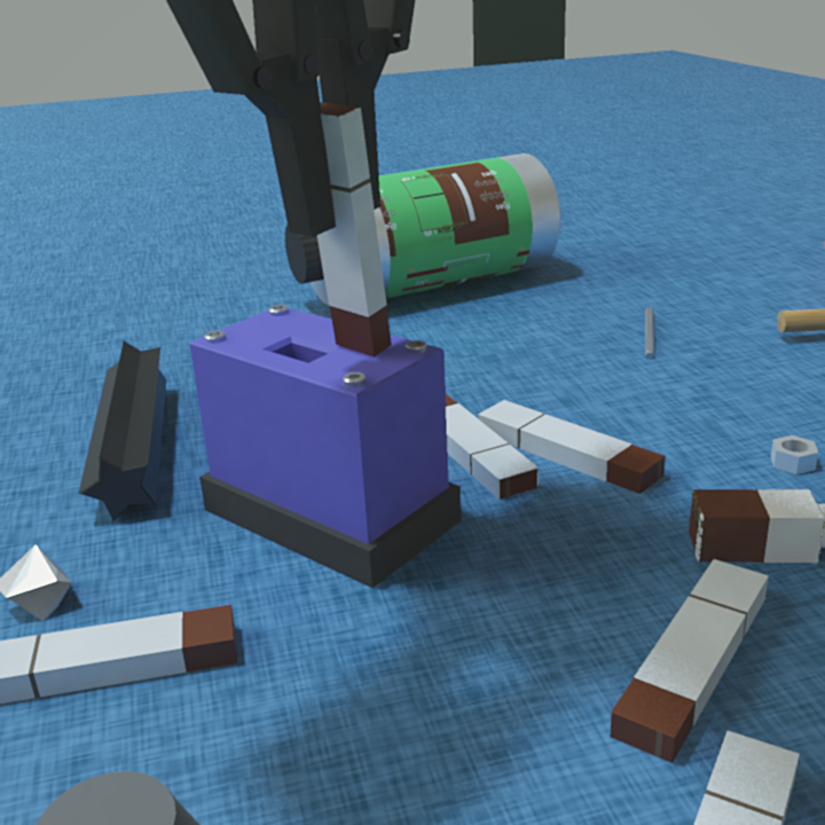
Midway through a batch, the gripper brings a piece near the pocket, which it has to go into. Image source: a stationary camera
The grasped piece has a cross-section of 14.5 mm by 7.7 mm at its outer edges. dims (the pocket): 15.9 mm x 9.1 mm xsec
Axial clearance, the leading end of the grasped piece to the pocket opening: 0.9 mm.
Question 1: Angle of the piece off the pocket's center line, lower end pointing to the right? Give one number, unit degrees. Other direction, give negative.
4.0
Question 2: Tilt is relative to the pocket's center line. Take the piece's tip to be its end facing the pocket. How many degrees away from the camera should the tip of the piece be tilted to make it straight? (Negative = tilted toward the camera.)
-7.0°
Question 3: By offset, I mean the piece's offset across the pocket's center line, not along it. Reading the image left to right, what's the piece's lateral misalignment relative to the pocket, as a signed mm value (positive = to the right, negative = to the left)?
+18.2 mm
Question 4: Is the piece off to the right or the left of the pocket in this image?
The right
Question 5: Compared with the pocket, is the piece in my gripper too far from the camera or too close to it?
It's too close to the camera.
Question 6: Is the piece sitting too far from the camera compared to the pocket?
No
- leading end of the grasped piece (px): (363, 345)
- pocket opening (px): (299, 349)
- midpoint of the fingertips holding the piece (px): (336, 219)
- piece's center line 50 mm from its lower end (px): (338, 175)
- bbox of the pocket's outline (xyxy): [268, 338, 330, 360]
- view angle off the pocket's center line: 67.8°
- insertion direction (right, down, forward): [0.05, 0.89, 0.45]
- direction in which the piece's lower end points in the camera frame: [0.10, 0.83, 0.56]
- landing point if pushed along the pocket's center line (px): (363, 348)
